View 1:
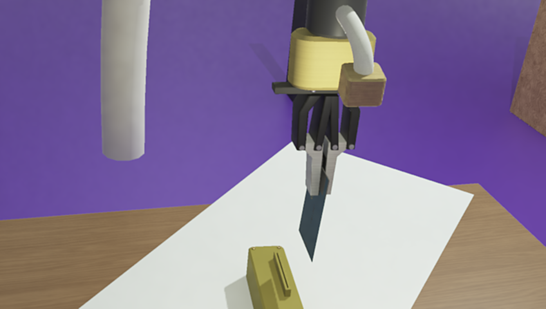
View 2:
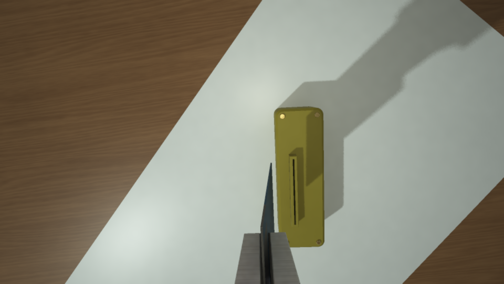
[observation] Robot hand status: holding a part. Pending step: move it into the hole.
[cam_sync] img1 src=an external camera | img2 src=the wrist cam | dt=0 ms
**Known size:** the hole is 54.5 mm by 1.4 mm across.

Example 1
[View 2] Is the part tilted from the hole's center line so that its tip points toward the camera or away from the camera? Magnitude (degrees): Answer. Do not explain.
Toward, 1°

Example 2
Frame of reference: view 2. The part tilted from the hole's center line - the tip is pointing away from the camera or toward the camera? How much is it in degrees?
Toward, 1°

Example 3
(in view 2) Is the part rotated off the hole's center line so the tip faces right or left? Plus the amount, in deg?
Right, 4°

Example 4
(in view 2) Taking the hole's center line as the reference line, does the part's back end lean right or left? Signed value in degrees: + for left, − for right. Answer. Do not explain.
4

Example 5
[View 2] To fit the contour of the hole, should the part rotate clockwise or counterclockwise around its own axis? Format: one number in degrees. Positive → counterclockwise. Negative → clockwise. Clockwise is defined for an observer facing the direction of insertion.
0

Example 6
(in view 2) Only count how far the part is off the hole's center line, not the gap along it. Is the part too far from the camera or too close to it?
Too close to the camera, by 9 mm.

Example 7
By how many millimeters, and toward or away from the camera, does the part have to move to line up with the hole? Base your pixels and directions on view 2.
9 mm away from the camera.

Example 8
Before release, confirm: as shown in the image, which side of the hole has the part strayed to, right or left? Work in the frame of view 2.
Left

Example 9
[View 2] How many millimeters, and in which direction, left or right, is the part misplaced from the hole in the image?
17 mm, left
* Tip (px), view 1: [305, 245]
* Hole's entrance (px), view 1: [282, 269]
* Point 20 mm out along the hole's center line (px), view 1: [284, 253]
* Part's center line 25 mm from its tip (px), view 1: [309, 223]
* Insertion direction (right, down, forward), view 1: [-0.09, 0.88, 0.47]
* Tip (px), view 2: [272, 201]
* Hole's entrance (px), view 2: [294, 192]
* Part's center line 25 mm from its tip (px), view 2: [271, 218]
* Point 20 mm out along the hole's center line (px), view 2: [297, 201]
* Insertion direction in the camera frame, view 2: [0.04, -0.16, 0.99]
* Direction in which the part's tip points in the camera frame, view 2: [0.11, -0.20, 0.97]
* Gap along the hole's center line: 32 mm
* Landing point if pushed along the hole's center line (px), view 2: [271, 186]
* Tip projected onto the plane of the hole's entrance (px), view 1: [301, 272]

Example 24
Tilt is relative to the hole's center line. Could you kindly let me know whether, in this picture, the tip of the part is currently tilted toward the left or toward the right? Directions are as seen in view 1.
The tip is tilted toward the left.
